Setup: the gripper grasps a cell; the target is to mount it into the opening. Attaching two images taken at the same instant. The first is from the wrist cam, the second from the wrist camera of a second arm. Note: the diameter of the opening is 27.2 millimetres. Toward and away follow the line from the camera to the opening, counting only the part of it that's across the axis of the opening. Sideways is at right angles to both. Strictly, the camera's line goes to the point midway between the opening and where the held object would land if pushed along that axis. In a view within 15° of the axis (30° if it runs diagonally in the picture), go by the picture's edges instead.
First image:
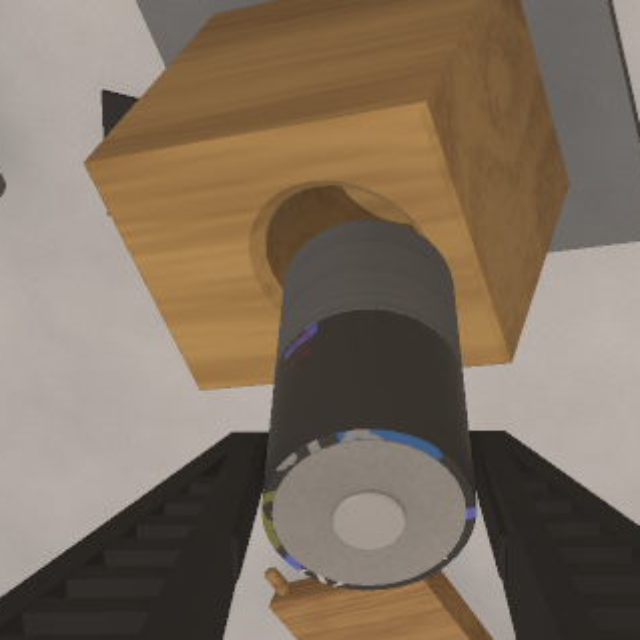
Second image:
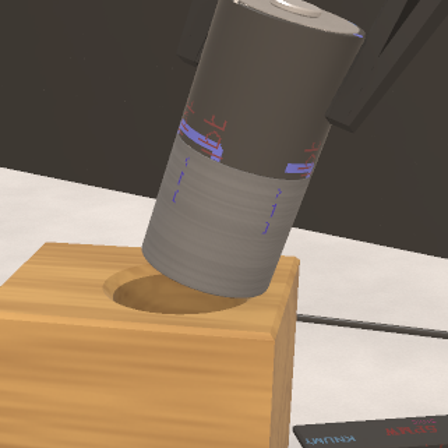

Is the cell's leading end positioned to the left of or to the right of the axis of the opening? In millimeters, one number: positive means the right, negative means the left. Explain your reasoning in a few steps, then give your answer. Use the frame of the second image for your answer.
Leading end at [204, 266], opening at [180, 286]
Gap along the axis ≈ 5.1 mm
Pushed straight in, it lands at [204, 291]
Its miss has a component of 24.0 px to the right
Scale that way ≈ 5.04 px/mm
Offset = 24.0 / 5.04 = 4.8 mm
Final answer: 4.8
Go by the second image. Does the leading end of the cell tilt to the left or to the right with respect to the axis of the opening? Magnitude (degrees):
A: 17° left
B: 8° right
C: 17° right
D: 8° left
A
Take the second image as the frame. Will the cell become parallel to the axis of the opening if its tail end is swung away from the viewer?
yes
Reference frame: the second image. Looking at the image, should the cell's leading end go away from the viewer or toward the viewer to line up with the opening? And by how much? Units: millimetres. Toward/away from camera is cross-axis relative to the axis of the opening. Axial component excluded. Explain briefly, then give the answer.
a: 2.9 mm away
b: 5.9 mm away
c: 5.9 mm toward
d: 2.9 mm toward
The second image: leading end at [204, 266], opening at [180, 286]
The first image: leading end at [368, 293], opening at [343, 268]
Let g be the gap along the axis, d the offset away from the second image's camera, and s the offset to the right in the second image
s ≈ 4.8 mm
In the second image it looks 3.8 mm out along the axis: 0.94 g + 0.34 d = 3.8
In the first image it looks 5.2 mm across the axis (right is positive): -0.79 d + 0.61 s = 5.2
Solving: g = 5.1 mm, d = -2.9 mm
Final answer: a
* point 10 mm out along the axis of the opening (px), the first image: [323, 306]
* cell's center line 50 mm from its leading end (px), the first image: [369, 516]
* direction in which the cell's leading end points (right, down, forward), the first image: [-0.03, -0.60, 0.80]
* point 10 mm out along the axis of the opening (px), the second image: [180, 238]
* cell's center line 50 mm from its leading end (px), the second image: [294, 10]
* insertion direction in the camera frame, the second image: [0.03, 0.91, 0.42]
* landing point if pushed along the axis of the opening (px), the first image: [377, 275]
